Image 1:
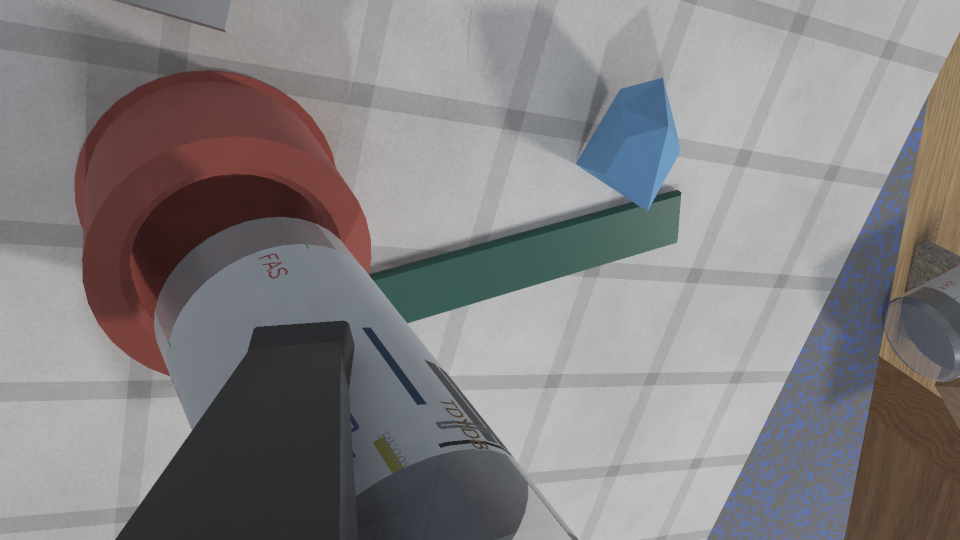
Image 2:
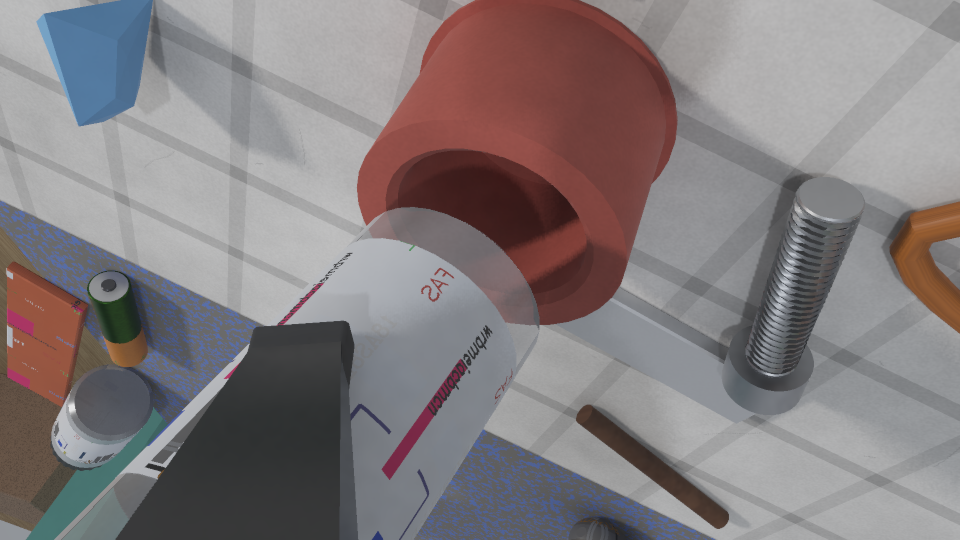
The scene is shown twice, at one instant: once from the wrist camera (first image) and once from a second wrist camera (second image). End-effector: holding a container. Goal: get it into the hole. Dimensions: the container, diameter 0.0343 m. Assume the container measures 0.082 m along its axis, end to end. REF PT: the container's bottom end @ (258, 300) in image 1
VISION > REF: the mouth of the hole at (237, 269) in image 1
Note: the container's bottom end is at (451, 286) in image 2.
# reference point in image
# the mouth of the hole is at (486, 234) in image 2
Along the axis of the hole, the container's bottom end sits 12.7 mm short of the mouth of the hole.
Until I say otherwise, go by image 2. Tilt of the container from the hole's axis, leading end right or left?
Right
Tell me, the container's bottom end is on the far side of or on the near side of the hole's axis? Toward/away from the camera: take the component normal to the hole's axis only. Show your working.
Image 2: leading end at (451, 286), hole at (486, 234)
Image 1: leading end at (258, 300), hole at (237, 269)
Let g be the gap along the axis, d the offset away from image 2's camera, and s the offset to the right in image 2
s ≈ -1.6 mm
In image 2 it looks 10.3 mm out along the axis: 0.77 g + 0.63 d = 10.3
In image 1 it looks 6.0 mm out along the axis: 0.48 g - 0.82 d - 0.32 s = 6.0
Solving: g = 12.7 mm, d = 0.8 mm
Answer: Far side
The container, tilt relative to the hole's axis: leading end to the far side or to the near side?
Far side
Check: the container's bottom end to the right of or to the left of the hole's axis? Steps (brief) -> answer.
Leading end at (451, 286), hole at (486, 234)
Gap along the axis ≈ 12.7 mm
Pushed straight in, it lands at (477, 233)
Its miss has a component of 9.0 px left
Scale that way ≈ 5.62 px/mm
Offset = 9.0 / 5.62 = 1.6 mm
Answer: Left
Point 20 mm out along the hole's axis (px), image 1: (255, 326)
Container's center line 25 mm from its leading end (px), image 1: (313, 394)
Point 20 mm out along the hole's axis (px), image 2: (445, 321)
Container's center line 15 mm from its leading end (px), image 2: (404, 345)
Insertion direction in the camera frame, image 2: [0.33, -0.73, 0.60]
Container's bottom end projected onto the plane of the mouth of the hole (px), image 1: (247, 265)
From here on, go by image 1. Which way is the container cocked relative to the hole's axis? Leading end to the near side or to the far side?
Near side
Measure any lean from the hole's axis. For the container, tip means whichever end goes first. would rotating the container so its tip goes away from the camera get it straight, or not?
yes
